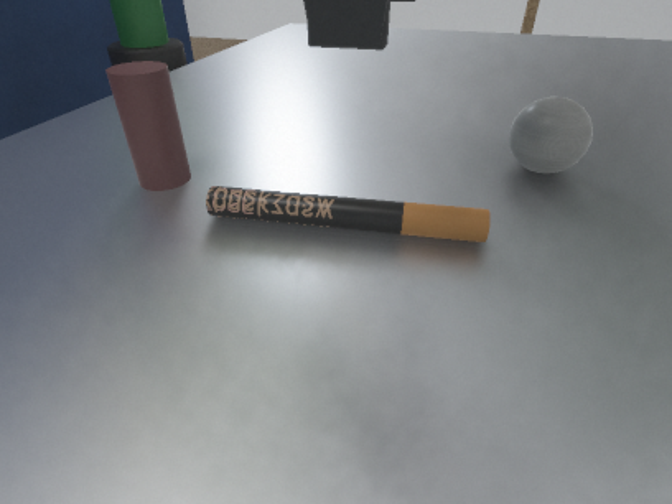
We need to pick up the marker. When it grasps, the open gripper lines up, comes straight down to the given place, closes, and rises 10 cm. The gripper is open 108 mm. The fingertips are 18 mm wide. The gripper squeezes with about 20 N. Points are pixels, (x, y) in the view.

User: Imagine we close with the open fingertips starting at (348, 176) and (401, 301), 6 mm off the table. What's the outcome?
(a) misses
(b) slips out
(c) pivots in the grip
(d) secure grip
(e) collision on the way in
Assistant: d
